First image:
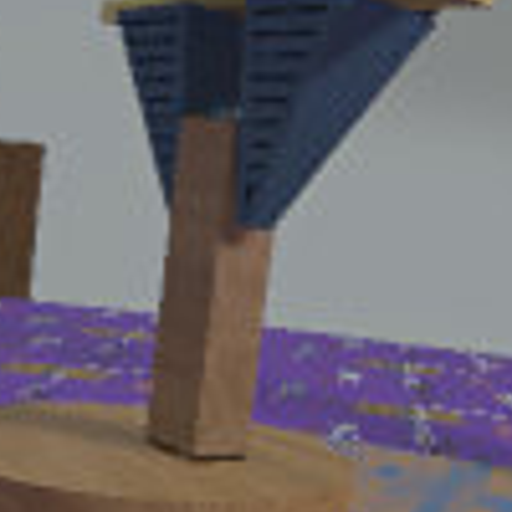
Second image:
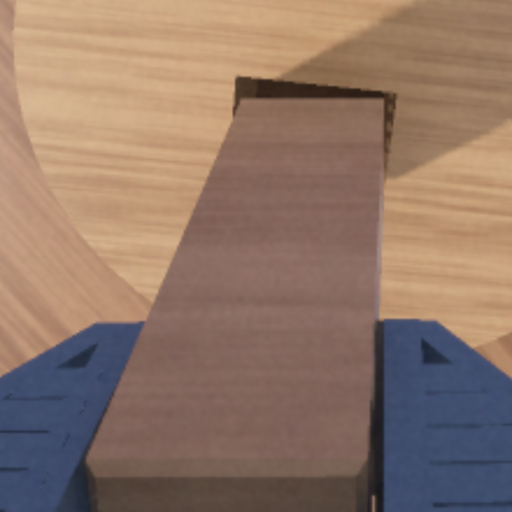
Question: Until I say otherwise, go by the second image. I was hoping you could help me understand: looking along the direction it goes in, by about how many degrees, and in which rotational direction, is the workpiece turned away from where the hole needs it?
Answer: 7° counterclockwise
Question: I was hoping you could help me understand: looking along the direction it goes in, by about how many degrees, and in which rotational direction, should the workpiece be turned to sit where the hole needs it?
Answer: 7° clockwise
